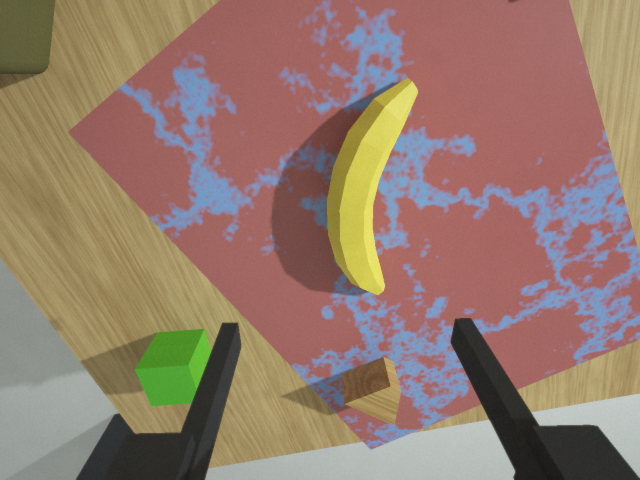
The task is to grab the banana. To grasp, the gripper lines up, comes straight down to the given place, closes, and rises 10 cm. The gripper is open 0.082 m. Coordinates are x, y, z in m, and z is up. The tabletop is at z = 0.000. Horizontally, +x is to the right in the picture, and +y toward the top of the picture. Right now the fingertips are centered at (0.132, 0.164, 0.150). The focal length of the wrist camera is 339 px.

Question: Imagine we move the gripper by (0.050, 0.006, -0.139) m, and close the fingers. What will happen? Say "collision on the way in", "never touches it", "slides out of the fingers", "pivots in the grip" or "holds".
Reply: collision on the way in
